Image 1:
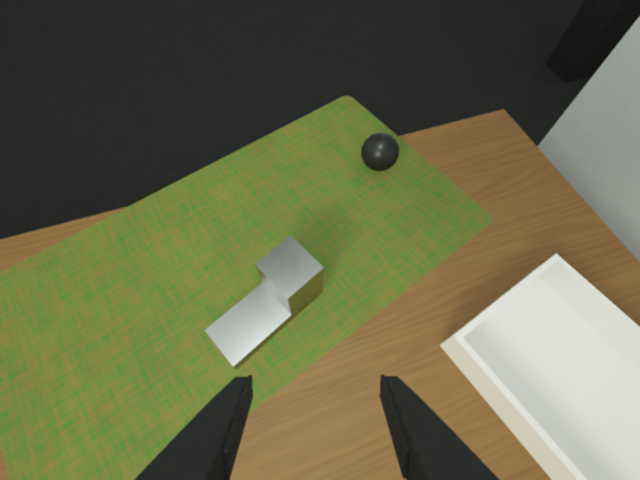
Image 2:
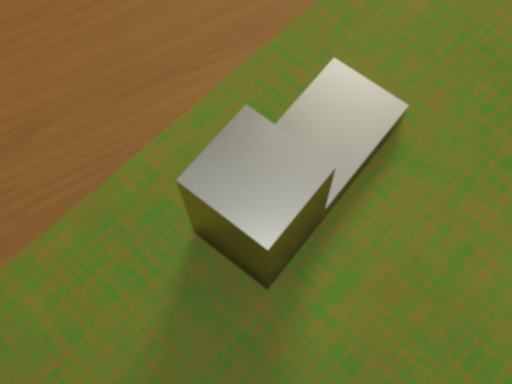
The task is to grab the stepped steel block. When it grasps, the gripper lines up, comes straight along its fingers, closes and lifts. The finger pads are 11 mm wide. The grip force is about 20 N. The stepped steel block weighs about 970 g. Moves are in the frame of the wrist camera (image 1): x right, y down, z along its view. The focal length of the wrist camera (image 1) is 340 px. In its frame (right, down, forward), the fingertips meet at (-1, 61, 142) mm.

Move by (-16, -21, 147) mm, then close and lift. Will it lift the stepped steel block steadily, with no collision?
No

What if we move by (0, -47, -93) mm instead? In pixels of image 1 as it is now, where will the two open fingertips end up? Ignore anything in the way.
(125, 336) and (492, 335)

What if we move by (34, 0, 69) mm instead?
(330, 337) and (415, 337)
